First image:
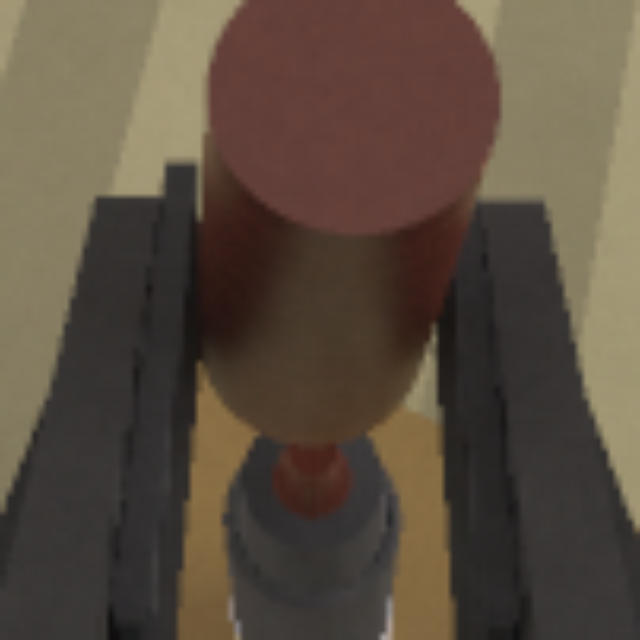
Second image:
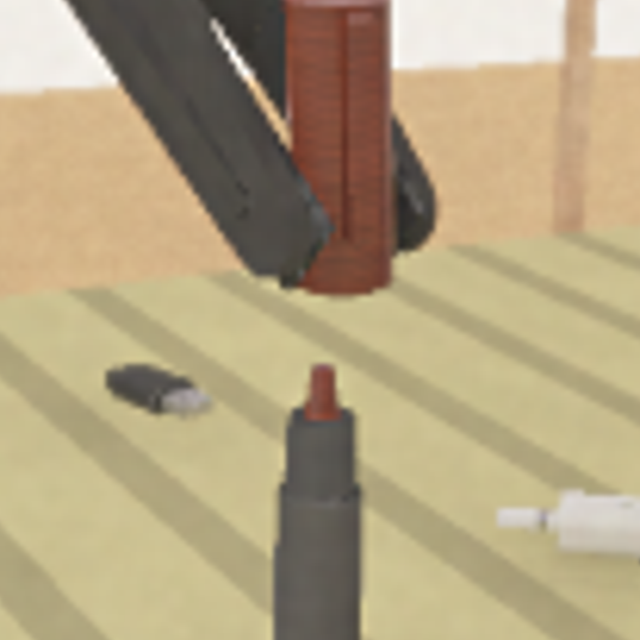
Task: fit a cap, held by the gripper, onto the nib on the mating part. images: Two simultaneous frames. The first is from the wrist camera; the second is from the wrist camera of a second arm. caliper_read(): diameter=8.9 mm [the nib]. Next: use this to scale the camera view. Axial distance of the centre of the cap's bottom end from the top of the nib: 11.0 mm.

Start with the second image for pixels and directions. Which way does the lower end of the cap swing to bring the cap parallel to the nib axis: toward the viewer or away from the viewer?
Toward
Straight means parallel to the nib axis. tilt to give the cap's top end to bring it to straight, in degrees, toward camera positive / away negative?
-2°
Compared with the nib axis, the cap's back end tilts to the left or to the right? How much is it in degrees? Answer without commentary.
2° left
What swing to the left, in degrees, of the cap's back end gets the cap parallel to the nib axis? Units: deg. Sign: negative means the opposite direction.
-2
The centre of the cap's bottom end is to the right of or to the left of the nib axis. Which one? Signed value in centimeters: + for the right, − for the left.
0.21
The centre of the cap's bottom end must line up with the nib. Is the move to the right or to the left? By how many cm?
0.21 cm left
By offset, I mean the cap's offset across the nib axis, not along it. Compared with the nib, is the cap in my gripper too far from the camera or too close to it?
It's too close to the camera.
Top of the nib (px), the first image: (312, 451)
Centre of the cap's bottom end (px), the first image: (311, 333)
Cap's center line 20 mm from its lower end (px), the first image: (335, 198)
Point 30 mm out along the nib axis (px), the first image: (313, 275)
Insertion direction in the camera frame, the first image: [0.00, 0.47, 0.88]
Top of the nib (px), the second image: (322, 366)
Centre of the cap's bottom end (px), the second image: (343, 282)
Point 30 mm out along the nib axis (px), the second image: (328, 111)
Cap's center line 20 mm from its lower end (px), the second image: (339, 108)
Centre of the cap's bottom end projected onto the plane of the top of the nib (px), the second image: (340, 373)
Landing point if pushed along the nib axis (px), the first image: (311, 393)
